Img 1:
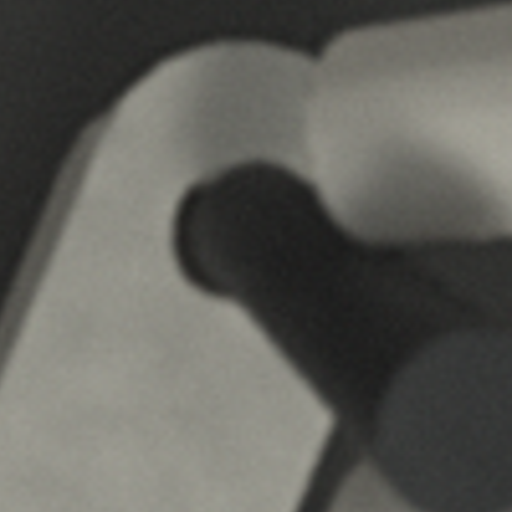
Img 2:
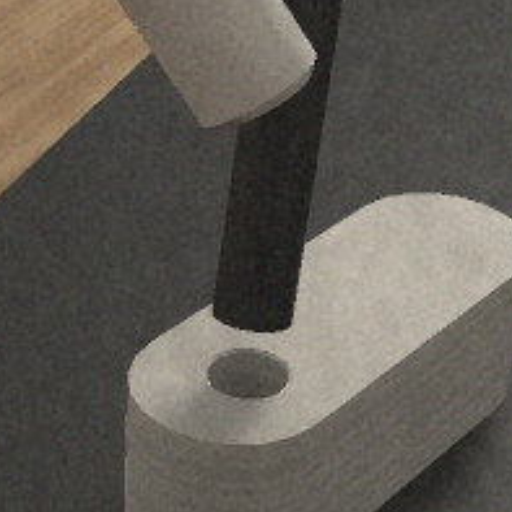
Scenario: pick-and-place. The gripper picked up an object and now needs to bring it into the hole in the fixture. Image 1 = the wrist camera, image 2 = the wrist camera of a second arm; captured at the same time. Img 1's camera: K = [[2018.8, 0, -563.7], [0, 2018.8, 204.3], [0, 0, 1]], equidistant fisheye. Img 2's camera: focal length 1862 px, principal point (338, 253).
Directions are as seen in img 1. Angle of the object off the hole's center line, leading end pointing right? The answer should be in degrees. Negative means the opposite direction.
1.3

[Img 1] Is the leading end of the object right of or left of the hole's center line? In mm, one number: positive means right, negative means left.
0

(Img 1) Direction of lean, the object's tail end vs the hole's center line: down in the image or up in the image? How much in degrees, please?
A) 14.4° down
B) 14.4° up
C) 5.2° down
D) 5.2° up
A

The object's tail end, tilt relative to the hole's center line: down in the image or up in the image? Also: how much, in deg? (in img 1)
14.4° down
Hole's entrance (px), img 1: (233, 233)
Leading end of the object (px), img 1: (257, 226)
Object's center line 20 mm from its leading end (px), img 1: (340, 303)
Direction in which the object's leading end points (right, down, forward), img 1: [0.19, -0.17, 0.97]
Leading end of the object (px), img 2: (252, 317)
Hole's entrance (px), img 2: (248, 373)
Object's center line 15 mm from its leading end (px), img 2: (274, 164)
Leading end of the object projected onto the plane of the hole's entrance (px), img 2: (248, 373)
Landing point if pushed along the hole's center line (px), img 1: (233, 233)
